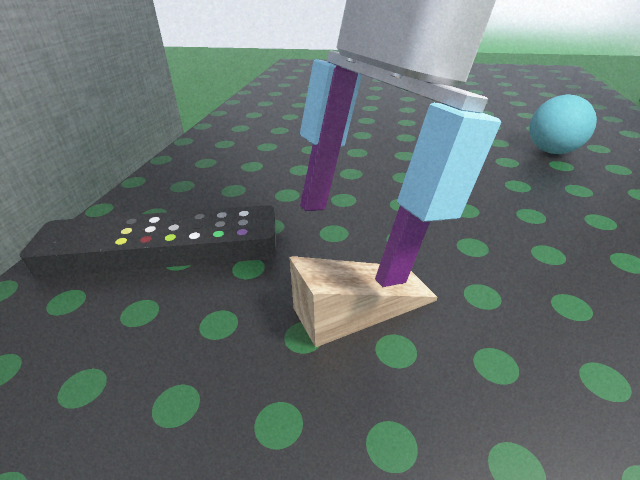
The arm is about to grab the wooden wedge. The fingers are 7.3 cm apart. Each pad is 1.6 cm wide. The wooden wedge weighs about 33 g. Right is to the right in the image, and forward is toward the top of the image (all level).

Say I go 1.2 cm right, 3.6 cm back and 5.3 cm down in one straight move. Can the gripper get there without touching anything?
No
